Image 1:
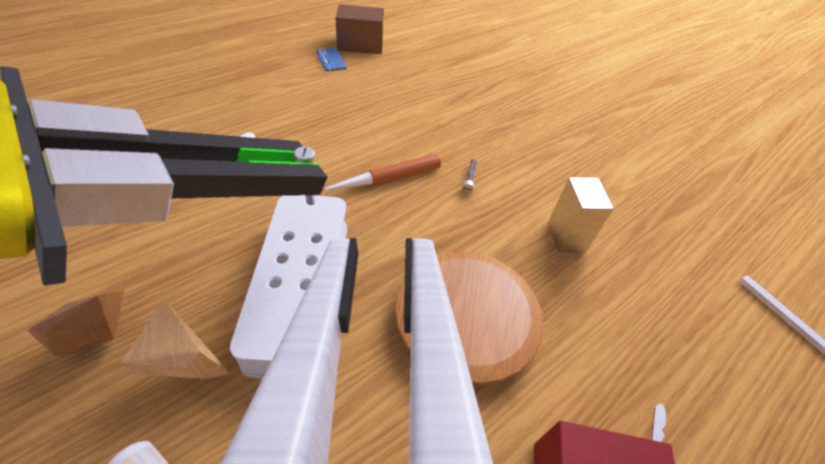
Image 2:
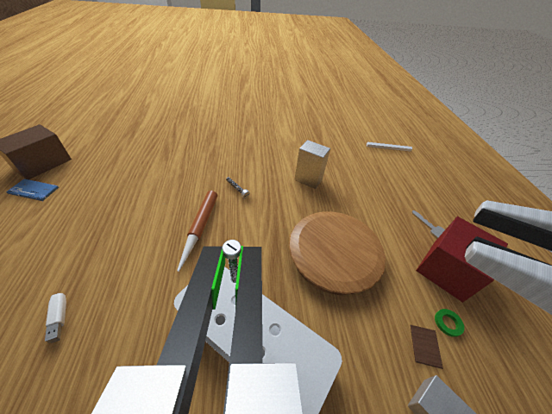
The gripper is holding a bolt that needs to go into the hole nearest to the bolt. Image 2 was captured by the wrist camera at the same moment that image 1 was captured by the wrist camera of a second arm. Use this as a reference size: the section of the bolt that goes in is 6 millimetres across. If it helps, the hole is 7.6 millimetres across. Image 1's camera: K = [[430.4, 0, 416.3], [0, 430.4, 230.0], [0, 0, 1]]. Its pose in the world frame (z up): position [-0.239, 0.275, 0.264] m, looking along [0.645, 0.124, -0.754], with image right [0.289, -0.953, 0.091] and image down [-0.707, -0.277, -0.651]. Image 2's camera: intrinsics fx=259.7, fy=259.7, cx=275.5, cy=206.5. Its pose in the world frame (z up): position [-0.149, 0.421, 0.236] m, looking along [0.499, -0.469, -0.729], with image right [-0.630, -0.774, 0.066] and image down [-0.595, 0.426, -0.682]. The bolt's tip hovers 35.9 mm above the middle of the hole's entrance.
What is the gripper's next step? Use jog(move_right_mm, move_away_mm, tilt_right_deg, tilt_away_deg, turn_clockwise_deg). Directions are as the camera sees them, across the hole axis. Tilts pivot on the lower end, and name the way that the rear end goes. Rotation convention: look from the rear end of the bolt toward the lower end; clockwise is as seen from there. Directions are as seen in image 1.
jog(0.0, 0.1, 0, 0, 0)
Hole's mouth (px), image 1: (315, 238)
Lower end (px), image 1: (311, 202)
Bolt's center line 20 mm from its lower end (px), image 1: (307, 179)
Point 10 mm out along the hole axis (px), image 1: (314, 228)
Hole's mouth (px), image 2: (236, 300)
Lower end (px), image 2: (234, 279)
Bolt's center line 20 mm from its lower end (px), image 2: (233, 264)
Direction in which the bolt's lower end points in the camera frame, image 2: [-0.07, 0.68, 0.73]
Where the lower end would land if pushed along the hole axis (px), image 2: (237, 300)
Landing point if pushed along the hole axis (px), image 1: (315, 238)
